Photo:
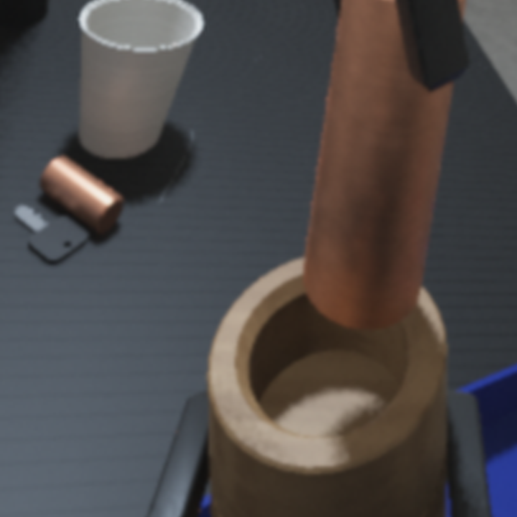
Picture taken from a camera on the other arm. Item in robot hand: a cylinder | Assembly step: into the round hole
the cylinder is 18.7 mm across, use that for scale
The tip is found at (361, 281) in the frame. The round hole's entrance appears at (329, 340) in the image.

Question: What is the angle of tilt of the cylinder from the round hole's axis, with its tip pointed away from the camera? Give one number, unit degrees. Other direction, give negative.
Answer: 0.8
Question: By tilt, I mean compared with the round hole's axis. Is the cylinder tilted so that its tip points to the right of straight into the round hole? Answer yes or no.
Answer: no
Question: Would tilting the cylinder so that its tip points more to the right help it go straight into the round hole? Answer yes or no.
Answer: yes
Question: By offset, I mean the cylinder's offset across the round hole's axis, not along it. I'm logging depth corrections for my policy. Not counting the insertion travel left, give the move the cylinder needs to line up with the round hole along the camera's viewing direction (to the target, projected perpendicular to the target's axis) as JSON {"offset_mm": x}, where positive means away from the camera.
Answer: {"offset_mm": -5.0}
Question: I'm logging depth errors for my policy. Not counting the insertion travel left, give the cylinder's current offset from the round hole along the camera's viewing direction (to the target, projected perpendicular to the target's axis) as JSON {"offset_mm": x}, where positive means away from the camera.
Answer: {"offset_mm": 5.0}
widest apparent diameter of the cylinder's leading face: 107 px
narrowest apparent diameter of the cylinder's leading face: 87 px
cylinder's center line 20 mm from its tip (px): (379, 160)
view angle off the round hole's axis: 46.3 degrees
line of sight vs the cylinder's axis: 49.3 degrees
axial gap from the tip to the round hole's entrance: 4.6 mm
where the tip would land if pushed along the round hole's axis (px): (361, 309)
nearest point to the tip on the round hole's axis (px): (329, 311)
